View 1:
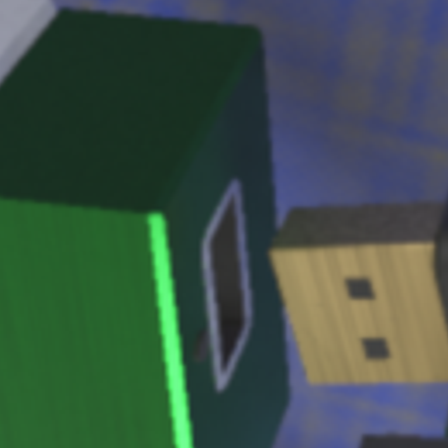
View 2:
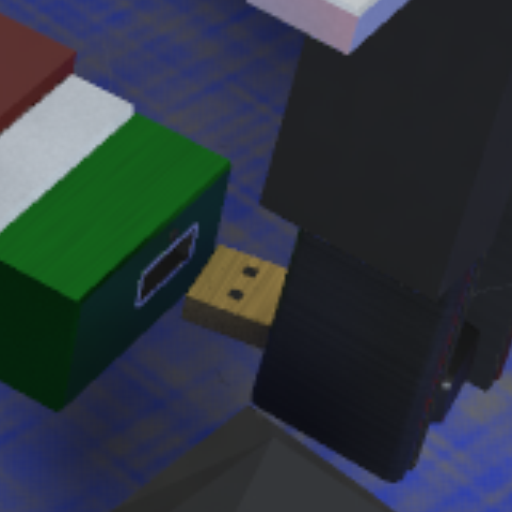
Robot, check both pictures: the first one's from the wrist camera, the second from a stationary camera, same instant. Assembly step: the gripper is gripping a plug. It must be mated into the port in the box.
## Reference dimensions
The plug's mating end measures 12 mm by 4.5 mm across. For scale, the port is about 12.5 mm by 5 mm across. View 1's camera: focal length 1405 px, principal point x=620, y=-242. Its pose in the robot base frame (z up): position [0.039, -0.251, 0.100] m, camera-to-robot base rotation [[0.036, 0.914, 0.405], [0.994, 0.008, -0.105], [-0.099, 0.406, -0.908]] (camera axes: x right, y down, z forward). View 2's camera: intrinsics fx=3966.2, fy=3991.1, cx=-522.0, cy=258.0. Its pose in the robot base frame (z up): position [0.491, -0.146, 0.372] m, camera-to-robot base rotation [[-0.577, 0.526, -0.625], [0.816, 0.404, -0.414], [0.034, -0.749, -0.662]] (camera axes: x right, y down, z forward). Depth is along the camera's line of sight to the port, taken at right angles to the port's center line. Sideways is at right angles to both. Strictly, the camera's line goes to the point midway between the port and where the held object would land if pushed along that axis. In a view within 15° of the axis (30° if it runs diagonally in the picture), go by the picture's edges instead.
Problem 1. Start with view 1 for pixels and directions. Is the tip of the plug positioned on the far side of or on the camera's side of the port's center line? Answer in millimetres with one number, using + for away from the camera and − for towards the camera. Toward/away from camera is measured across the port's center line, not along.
0
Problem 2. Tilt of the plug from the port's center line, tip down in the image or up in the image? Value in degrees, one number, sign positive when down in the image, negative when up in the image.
7.0
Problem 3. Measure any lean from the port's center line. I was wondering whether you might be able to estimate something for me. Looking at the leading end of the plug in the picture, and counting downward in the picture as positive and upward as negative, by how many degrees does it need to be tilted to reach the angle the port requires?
-7.0°
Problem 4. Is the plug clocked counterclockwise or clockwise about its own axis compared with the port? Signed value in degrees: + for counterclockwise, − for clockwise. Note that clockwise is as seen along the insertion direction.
-0.8
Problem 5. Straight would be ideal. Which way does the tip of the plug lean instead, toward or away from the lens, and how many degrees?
Away from the lens, 7.8°
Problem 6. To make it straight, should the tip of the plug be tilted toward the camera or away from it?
The tip should be tilted 7.8° toward the camera.
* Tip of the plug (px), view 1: x=297, y=296
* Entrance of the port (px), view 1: x=227, y=285
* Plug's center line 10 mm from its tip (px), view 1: x=437, y=292
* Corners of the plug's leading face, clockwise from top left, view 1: x=288, y=205, x=326, y=337, x=307, y=387, x=266, y=251
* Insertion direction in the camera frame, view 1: [-0.99, -0.08, 0.07]
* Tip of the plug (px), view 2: x=199, y=281
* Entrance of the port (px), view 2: x=166, y=265
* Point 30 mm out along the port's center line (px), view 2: x=364, y=369
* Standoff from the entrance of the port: 5 mm
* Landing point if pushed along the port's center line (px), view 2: x=166, y=263
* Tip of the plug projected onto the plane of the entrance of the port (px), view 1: x=226, y=288
